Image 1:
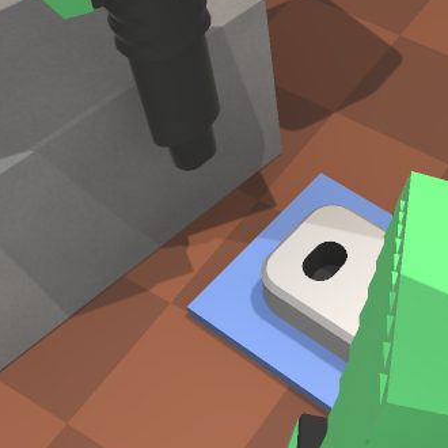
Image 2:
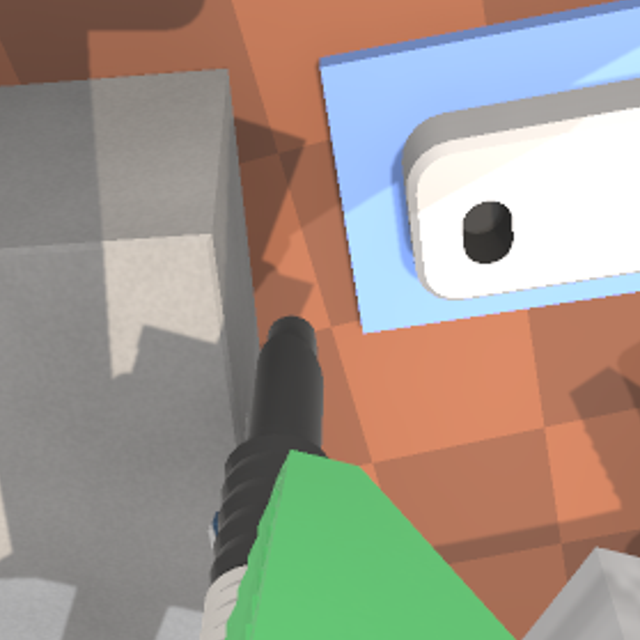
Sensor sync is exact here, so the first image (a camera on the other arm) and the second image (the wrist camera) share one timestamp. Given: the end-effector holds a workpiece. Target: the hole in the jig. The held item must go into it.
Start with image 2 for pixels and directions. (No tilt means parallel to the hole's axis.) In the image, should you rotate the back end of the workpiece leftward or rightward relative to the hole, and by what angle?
Rightward, 3°
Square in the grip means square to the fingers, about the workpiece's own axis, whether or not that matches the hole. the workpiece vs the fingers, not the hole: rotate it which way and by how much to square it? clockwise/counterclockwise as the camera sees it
clockwise, 26°
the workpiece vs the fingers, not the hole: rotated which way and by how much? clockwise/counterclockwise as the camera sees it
counterclockwise, 26°
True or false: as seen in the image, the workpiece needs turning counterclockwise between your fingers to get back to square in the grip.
False
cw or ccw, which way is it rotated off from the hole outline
cw
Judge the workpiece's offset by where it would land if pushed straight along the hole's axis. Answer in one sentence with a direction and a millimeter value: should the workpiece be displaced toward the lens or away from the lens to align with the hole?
It should be displaced 3 mm toward the lens.
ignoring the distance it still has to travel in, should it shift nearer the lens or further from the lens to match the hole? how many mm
nearer the lens, 3 mm
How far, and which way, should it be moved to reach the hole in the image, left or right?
28 mm right
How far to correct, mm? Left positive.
-28 mm
